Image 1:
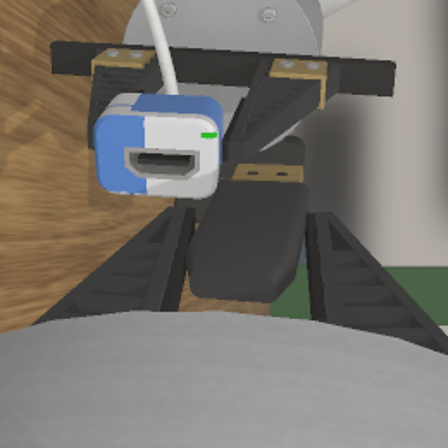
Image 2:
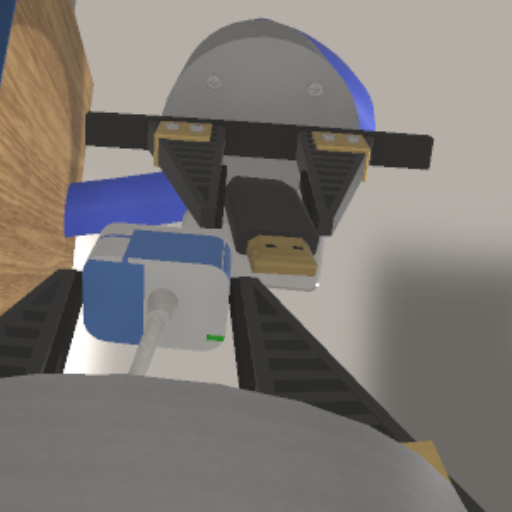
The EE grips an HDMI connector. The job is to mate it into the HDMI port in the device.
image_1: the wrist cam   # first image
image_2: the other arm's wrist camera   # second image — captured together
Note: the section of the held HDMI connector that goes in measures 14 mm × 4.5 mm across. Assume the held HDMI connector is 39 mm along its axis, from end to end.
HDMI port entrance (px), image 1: (161, 164)
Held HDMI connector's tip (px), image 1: (271, 173)
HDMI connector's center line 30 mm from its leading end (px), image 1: (243, 256)
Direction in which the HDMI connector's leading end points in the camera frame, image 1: [0.15, -0.36, 0.92]
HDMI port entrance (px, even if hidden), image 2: (172, 262)
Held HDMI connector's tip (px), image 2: (286, 266)
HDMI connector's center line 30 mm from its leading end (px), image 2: (262, 202)
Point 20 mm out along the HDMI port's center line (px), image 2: (181, 223)
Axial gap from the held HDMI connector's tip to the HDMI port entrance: 1.3 mm
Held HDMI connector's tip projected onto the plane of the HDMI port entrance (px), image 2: (286, 269)
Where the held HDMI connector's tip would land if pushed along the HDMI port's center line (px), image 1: (271, 170)

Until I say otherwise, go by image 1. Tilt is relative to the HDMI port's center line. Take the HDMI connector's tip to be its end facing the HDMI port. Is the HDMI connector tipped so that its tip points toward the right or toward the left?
Its tip points toward the right.

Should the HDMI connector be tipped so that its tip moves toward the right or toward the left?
Its tip should move toward the left.

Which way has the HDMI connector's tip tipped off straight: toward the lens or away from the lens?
Toward the lens, by 6.1°.

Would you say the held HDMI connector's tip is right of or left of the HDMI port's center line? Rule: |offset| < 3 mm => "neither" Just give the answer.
Right

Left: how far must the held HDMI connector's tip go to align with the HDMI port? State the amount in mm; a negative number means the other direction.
+23.6

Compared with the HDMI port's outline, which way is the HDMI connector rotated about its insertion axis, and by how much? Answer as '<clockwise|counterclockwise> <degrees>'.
counterclockwise 5.2

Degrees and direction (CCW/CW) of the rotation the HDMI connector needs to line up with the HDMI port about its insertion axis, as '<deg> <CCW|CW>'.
5.2 CW
